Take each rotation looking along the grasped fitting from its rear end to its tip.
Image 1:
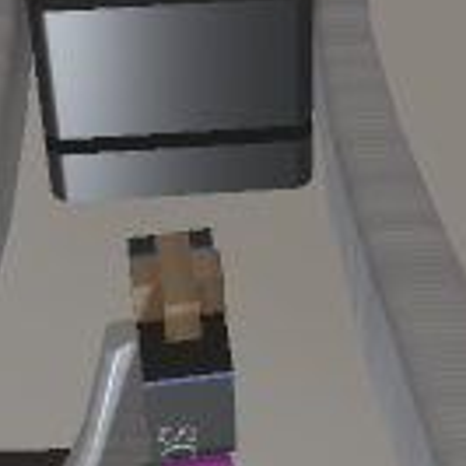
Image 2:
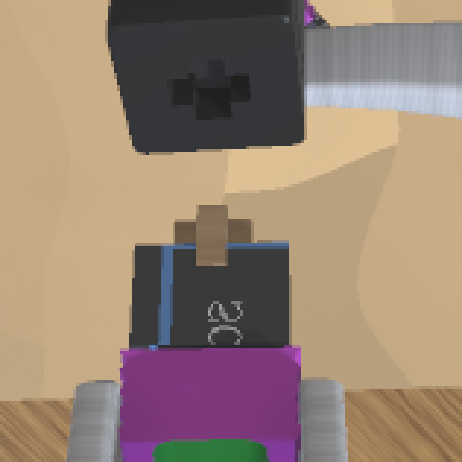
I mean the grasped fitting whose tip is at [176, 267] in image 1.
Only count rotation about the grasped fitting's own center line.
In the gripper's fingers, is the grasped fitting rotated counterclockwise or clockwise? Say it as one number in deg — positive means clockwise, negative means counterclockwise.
-0.7
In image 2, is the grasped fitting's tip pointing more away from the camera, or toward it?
Away
